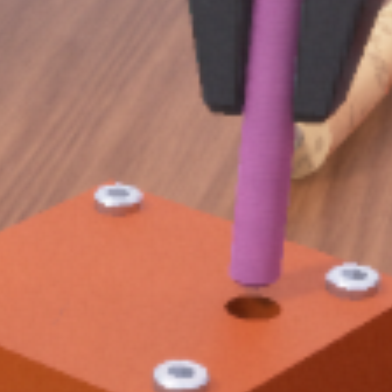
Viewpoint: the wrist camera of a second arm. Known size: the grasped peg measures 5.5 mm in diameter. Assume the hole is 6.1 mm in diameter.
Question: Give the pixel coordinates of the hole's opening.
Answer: (253, 307)

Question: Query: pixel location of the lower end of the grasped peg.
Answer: (254, 280)

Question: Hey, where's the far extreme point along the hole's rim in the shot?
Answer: (254, 295)

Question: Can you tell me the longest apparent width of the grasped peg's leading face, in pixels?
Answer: 39 px

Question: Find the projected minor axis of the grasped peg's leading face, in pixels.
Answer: 14 px

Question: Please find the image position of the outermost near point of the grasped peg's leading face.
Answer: (253, 287)

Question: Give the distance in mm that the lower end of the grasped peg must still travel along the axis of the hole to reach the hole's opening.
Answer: 2 mm

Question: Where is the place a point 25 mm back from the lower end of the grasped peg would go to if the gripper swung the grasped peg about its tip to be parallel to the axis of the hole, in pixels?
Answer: (280, 50)

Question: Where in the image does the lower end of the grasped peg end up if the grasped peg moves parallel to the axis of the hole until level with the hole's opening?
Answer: (252, 294)

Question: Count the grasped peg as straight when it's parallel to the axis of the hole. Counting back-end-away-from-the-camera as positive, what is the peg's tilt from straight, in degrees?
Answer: 3.4 degrees

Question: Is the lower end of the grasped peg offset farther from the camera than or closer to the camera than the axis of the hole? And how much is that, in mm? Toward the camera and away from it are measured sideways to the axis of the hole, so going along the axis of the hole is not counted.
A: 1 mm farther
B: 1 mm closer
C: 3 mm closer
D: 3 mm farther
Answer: D

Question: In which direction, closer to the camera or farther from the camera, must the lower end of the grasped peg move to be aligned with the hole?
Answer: Closer

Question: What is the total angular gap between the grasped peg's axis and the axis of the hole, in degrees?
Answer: 3.5°
